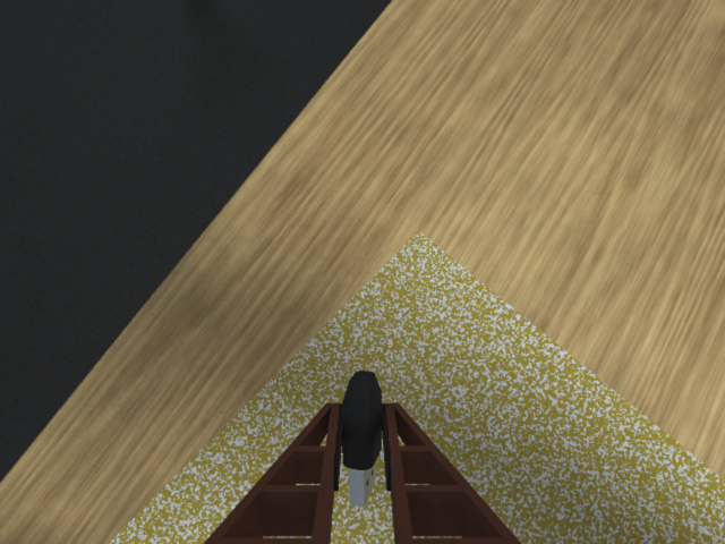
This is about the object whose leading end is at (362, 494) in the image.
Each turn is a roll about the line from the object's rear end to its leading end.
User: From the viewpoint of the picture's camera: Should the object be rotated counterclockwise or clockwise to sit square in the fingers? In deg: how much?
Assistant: 16.0° counterclockwise

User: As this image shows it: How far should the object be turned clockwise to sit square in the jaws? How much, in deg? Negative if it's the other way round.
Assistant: -16.0
